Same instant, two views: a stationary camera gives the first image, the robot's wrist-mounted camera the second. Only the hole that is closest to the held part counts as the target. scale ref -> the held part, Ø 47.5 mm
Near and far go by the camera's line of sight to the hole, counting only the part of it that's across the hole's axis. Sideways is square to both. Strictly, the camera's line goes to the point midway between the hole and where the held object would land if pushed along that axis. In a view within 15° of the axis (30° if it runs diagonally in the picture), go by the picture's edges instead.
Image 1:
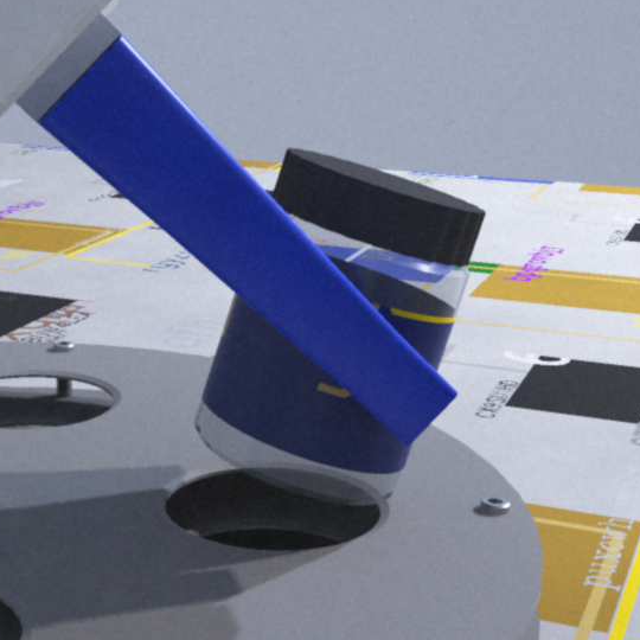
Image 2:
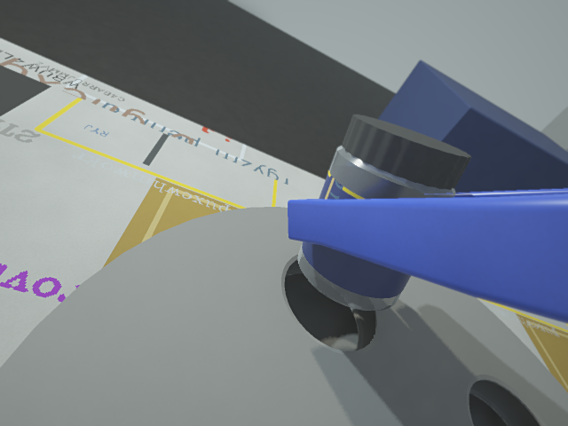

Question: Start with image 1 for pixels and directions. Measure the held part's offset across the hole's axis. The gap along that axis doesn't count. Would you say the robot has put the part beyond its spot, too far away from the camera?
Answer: No
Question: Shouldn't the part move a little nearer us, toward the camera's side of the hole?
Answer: No
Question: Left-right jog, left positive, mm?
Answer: 4 mm
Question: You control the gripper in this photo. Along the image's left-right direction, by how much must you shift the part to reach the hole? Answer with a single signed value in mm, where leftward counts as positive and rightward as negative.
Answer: +4 mm
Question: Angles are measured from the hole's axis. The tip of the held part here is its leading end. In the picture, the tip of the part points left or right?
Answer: left
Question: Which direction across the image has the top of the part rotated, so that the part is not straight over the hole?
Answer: Right
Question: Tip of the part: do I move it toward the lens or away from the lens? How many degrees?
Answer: Away from the lens, 4°
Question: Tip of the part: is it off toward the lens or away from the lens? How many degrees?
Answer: Toward the lens, 4°
